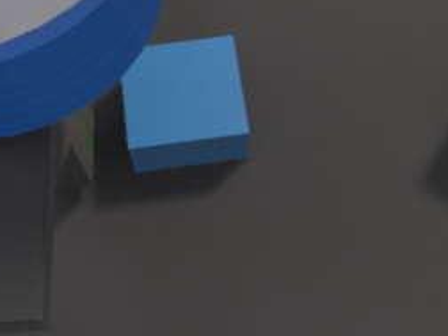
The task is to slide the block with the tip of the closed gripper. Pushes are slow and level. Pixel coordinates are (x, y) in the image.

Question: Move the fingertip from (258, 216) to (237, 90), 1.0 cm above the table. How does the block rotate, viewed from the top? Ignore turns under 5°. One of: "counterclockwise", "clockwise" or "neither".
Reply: counterclockwise
